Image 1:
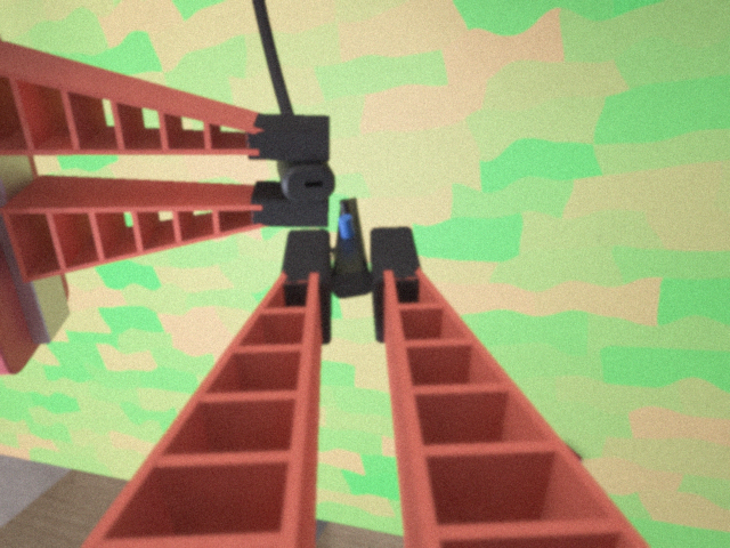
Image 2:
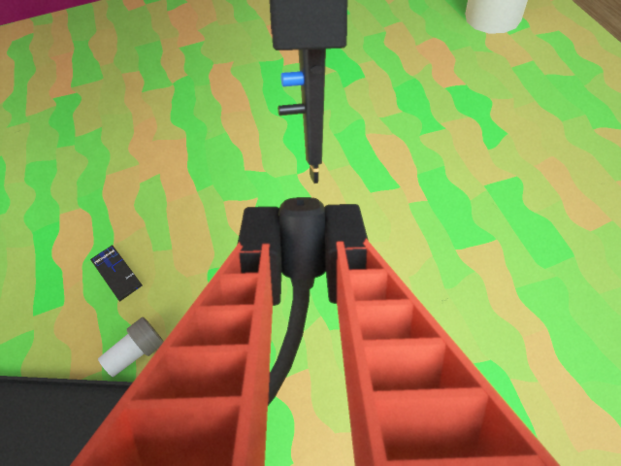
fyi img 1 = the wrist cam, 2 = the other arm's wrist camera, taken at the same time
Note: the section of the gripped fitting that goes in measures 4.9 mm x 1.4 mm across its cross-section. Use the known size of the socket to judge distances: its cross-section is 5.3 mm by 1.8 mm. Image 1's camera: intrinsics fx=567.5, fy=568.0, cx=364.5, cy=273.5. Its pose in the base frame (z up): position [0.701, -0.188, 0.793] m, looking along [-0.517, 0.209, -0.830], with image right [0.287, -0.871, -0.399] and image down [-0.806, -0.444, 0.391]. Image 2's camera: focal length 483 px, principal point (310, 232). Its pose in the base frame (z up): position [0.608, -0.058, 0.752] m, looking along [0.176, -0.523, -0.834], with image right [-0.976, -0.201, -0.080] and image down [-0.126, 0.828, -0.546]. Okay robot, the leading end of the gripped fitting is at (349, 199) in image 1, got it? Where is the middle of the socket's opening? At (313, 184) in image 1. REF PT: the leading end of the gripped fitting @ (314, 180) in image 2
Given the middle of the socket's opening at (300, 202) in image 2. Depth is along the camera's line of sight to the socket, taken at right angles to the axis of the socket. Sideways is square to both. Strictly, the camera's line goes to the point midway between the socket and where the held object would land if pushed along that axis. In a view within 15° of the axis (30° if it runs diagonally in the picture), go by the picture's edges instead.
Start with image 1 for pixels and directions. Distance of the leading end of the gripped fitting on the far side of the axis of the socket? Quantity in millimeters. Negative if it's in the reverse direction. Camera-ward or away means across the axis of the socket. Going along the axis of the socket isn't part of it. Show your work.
Image 1: tip at (349, 199), socket at (313, 184)
Image 2: tip at (314, 180), socket at (300, 202)
Let g be the gap along the axis, d the offset away from image 1's camera, and s the offset to the right in image 1
s ≈ 7.2 mm
In image 1 it looks 8.0 mm out along the axis: 0.41 g + 0.91 d - 0.05 s = 8.0
In image 2 it looks 5.9 mm out along the axis: 0.96 g + 0.11 d + 0.24 s = 5.9
Solving: g = 3.5 mm, d = 7.6 mm
Answer: 7.6
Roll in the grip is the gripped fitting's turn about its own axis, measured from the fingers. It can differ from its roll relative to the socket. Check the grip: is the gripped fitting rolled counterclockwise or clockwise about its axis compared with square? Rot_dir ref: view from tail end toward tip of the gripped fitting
Counterclockwise
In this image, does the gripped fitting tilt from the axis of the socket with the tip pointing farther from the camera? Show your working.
Tip at (349, 199)
30 mm back along its center line: (350, 249)
If it were straight, that would be at (375, 248)
The difference has a component of 9.0 px closer to the camera
At about 3.44 px/mm, that's 9.0 / 3.44 = 2.6 mm
Its tail end leans asin(2.6 / 30) = 5° that way, so its tip points farther from the camera
Answer: Yes
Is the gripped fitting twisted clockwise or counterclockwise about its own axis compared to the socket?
Counterclockwise
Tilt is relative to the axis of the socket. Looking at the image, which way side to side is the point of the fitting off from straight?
Right
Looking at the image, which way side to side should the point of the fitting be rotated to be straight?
Left
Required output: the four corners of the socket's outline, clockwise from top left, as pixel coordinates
(304, 181), (323, 180), (323, 186), (304, 187)
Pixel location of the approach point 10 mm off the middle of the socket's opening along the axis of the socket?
(319, 198)
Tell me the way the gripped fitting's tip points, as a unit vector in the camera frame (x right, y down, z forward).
[-0.04, -0.52, 0.86]
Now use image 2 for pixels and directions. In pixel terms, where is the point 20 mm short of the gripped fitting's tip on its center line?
(312, 108)
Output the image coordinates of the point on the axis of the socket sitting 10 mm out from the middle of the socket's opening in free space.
(299, 164)
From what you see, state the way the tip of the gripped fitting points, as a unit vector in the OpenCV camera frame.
[0.02, 0.86, 0.51]
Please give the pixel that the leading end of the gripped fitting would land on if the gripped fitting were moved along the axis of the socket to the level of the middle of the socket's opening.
(314, 192)
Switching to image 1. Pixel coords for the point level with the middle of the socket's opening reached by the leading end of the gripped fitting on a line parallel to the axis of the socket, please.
(346, 195)
